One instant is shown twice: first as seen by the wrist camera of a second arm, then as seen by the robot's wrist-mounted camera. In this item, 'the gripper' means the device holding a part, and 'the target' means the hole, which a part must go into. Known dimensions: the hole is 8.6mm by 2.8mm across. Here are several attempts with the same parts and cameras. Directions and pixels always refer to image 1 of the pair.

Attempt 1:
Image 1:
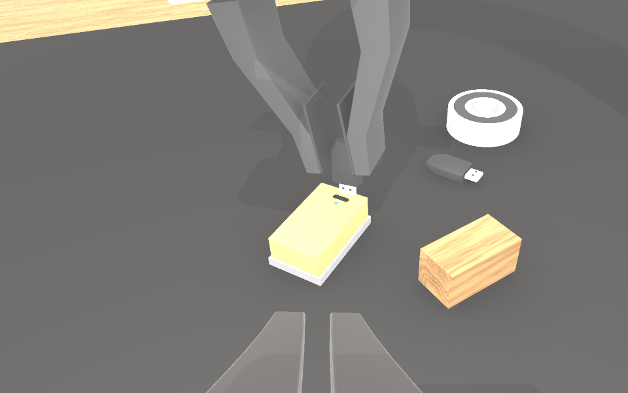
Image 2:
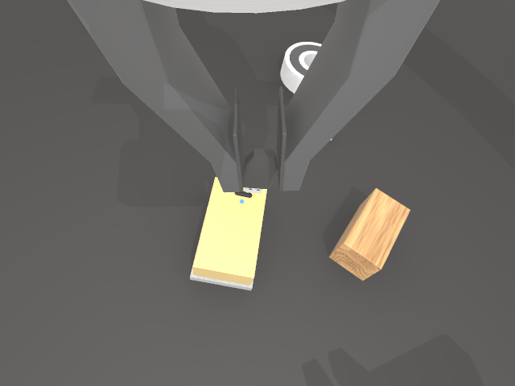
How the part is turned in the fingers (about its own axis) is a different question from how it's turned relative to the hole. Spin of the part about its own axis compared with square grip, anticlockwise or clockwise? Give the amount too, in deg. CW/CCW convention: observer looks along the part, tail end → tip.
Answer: 0 degrees
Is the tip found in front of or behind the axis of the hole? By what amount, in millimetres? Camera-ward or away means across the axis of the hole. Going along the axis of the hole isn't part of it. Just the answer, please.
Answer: In front, 2.3 mm
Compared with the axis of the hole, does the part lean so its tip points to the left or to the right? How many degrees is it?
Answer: 0 degrees
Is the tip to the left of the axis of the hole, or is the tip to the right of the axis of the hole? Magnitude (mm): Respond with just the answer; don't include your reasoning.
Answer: Right, 3.4 mm
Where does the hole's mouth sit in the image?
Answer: [340, 198]
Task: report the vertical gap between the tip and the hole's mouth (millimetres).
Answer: 4.9 mm

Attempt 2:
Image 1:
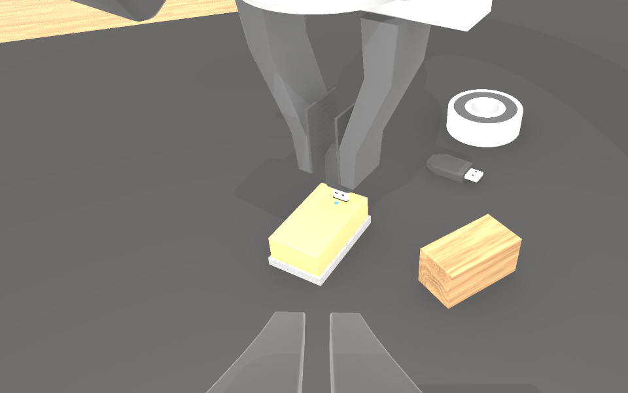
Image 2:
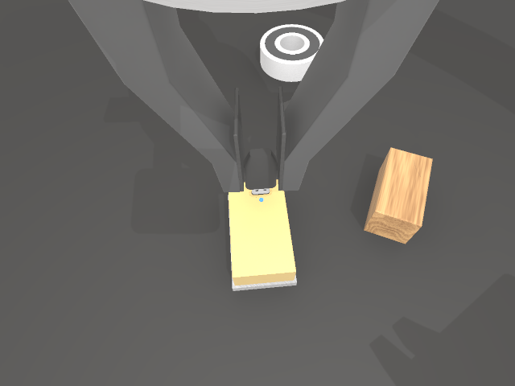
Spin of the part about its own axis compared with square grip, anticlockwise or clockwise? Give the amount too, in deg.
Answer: Anticlockwise, 4 degrees
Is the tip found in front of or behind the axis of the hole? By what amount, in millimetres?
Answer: 0.0 mm
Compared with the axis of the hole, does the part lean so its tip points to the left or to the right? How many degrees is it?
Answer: Left, 1 degree
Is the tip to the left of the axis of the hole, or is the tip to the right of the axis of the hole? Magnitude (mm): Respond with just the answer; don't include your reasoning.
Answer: Right, 0.1 mm
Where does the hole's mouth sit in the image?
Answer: [340, 198]
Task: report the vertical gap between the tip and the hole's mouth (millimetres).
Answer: 0.2 mm

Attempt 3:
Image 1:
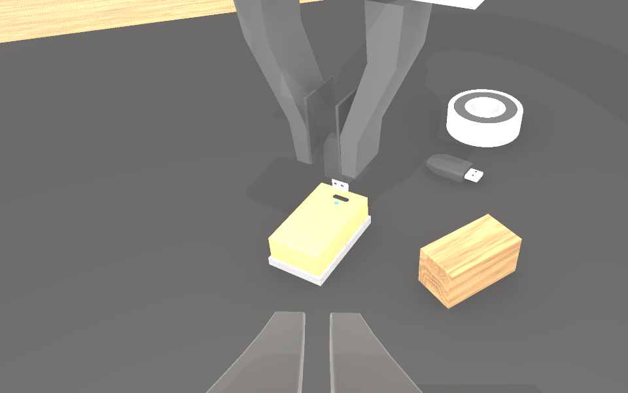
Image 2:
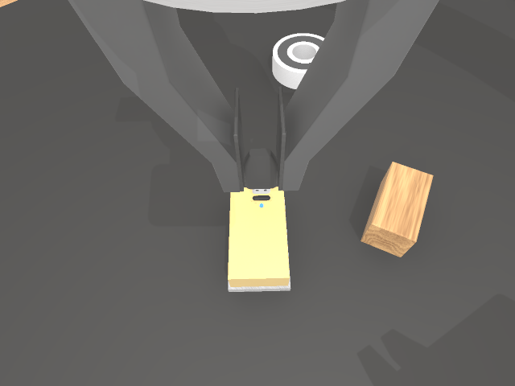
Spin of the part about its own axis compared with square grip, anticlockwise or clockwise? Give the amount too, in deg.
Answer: 0 degrees
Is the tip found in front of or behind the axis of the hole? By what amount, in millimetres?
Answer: 0.0 mm
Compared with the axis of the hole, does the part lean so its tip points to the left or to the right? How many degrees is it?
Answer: 0 degrees
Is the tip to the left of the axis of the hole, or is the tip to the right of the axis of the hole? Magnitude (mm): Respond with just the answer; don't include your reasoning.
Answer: 0.0 mm
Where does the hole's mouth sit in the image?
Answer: [340, 198]
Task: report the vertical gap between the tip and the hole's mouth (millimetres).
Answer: 5.8 mm

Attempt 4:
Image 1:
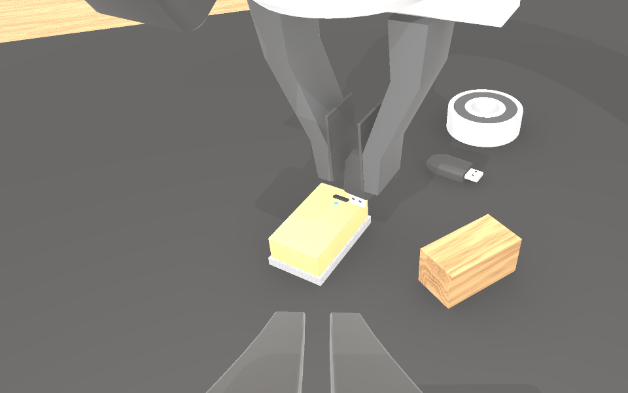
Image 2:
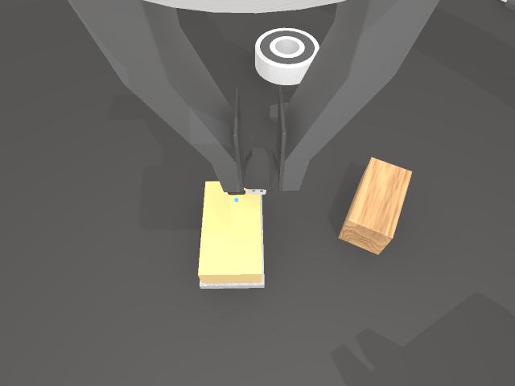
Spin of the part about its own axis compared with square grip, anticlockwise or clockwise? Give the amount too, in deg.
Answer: 0 degrees
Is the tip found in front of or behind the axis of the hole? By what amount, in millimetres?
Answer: In front, 5.3 mm
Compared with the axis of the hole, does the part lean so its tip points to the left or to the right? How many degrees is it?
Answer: Left, 4 degrees
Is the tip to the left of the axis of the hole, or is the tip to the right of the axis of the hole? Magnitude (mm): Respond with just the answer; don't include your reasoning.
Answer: Right, 7.8 mm
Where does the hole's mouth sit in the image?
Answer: [340, 198]
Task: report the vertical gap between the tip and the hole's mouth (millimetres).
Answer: 0.4 mm
